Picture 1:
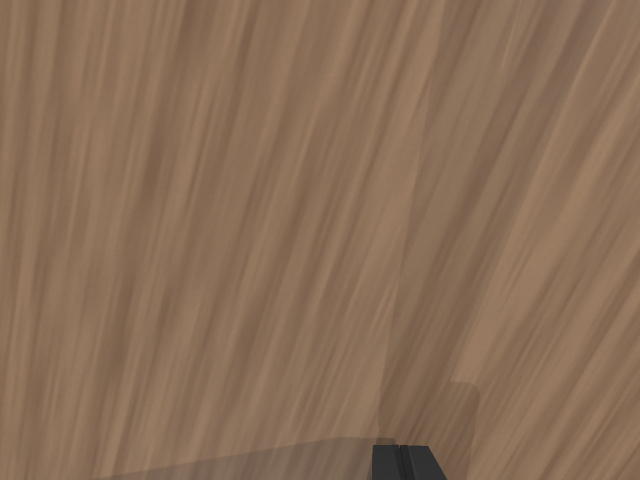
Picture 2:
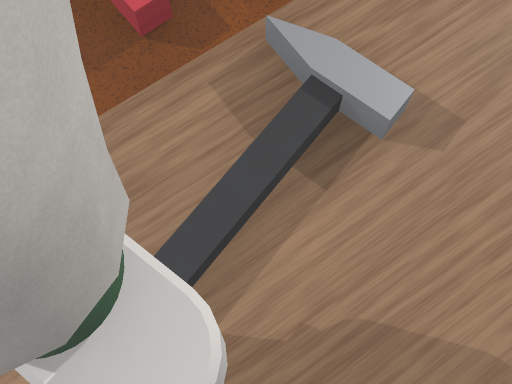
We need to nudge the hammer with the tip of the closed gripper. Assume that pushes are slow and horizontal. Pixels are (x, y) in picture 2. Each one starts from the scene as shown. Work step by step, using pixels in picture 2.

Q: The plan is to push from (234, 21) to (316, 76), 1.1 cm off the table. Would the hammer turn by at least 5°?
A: Center of mass: (333, 89)
Looking along the push, its line passes 0.1 cm left of the center of mass.
The fingertip meets that side 74° from head-on, so it slides along it, and the force ends up left of the center of mass.
That turns it clockwise.
Answer: Yes

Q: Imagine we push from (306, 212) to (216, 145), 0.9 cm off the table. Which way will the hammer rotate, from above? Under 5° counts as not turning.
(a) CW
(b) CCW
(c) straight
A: Center of mass: (333, 89)
Looking along the push, its line passes 6.8 cm left of the center of mass.
Pushing on the left turns it clockwise.
Answer: a
